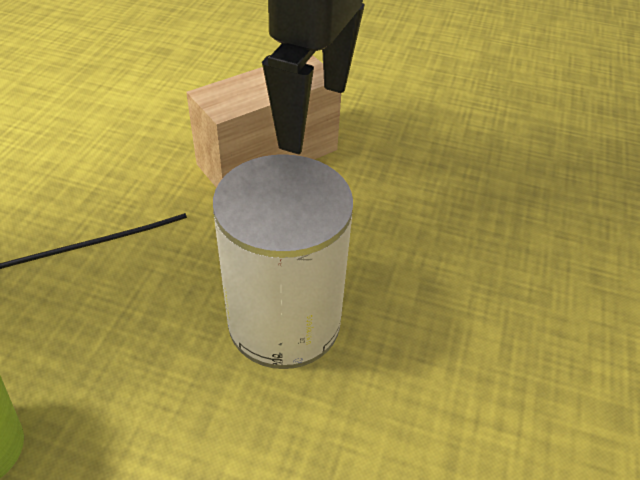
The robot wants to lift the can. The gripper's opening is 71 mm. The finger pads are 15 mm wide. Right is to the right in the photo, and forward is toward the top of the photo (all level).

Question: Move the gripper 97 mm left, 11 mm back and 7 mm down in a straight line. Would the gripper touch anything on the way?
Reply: No
